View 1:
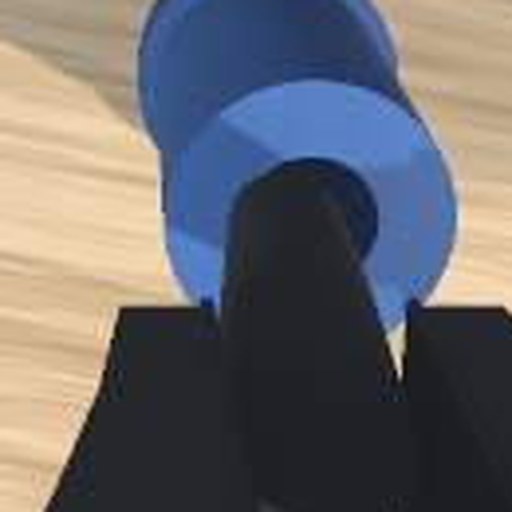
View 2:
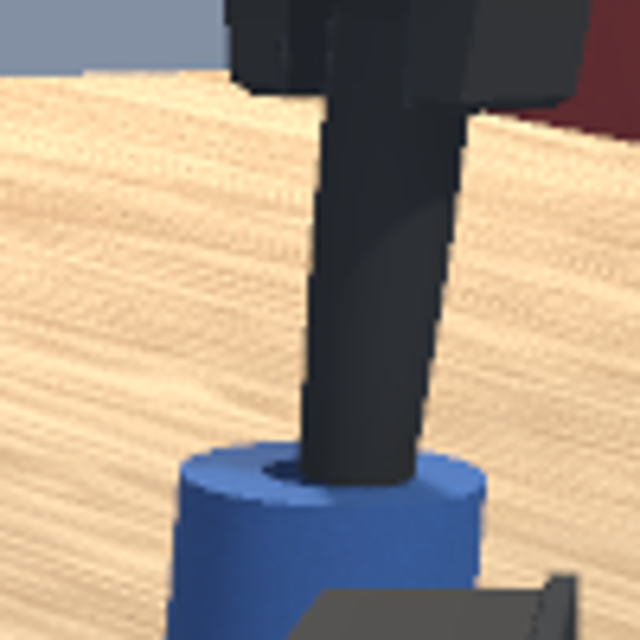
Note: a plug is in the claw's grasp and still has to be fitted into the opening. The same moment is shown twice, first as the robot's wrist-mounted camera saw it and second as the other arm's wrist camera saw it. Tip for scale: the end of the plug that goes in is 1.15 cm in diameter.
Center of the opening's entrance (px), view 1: [310, 222]
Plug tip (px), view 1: [284, 223]
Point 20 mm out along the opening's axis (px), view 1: [343, 329]
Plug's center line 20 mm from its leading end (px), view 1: [298, 326]
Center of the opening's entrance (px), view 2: [334, 472]
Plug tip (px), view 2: [356, 472]
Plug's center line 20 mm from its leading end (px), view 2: [382, 234]
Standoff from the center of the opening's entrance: 0 mm
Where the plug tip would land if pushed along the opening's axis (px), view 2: [355, 477]
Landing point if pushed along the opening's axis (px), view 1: [284, 221]
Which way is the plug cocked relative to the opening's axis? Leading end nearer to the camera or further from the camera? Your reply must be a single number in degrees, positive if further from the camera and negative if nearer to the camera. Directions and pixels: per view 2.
3
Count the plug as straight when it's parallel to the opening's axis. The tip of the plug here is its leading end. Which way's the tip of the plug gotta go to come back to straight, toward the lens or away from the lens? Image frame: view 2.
Toward
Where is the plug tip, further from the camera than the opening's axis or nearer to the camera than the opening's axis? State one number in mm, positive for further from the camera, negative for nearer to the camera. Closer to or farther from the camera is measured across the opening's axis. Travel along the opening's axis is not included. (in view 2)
-1
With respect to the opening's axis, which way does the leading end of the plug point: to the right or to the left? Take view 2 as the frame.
Left
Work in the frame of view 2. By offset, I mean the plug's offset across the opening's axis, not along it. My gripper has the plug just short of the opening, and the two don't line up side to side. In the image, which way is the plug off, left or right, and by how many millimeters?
Right, 2 mm
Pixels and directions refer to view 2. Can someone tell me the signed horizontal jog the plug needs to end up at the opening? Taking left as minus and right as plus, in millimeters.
-2 mm
